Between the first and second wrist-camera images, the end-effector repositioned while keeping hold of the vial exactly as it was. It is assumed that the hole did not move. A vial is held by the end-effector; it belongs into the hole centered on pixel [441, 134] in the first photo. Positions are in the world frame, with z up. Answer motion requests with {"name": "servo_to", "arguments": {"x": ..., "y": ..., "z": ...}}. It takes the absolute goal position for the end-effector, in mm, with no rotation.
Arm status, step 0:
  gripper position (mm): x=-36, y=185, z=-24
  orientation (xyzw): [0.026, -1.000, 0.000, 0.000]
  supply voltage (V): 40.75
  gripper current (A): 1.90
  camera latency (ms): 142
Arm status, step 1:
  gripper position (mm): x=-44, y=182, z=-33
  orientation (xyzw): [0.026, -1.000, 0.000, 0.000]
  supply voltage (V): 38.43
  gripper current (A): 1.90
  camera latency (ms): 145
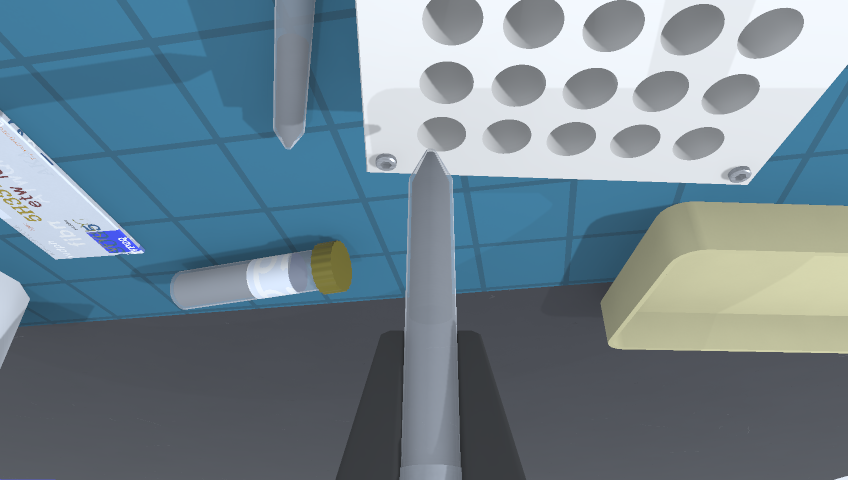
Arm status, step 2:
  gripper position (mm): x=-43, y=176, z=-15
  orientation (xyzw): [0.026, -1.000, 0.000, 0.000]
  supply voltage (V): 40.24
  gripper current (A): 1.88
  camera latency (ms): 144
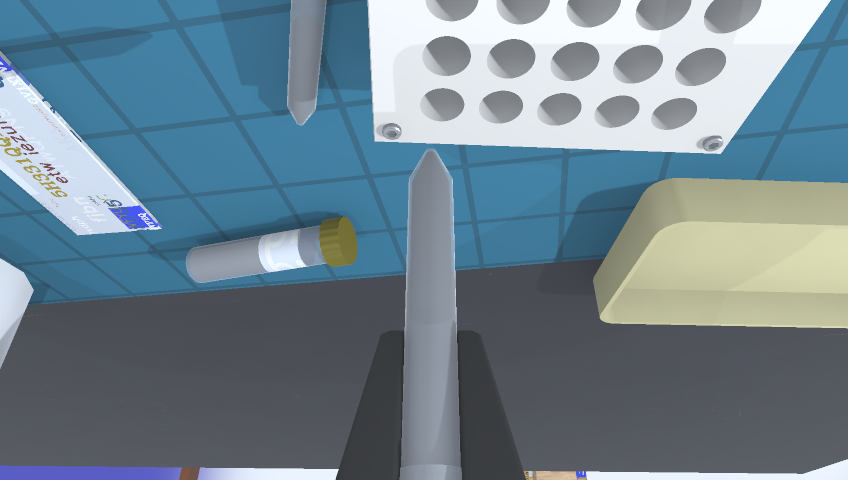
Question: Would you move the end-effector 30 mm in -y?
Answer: {"name": "servo_to", "arguments": {"x": -43, "y": 146, "z": -15}}
